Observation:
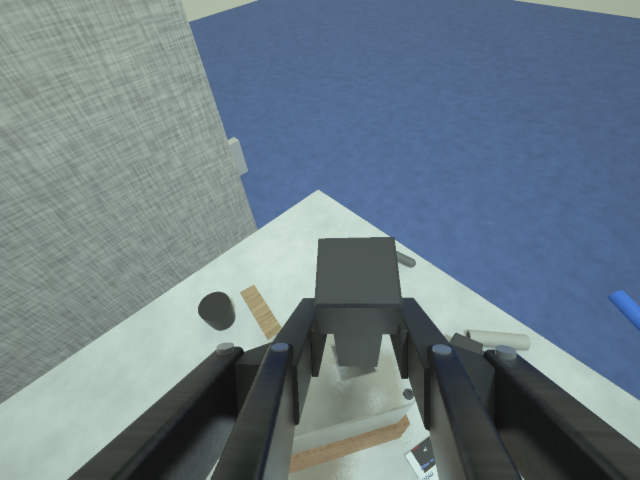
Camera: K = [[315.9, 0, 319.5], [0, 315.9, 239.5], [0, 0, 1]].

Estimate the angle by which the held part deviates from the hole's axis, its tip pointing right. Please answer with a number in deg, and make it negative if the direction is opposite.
4
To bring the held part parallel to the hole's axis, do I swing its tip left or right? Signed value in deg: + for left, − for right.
4
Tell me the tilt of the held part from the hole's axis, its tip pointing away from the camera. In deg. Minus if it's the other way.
5
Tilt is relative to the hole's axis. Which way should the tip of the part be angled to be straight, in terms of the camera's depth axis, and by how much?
Toward the camera, 5°
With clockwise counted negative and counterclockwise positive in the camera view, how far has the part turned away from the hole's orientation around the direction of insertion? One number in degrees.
-17°
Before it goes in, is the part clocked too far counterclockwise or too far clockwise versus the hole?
clockwise
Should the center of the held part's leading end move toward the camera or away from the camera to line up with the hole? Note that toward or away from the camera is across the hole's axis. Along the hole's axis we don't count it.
Away
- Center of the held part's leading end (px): (357, 347)
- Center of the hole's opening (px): (353, 357)
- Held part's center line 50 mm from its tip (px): (357, 305)
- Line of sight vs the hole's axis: 22°
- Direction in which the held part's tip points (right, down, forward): [0.10, 0.60, 0.79]
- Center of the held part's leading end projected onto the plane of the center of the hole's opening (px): (352, 369)
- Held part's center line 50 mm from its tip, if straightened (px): (369, 297)
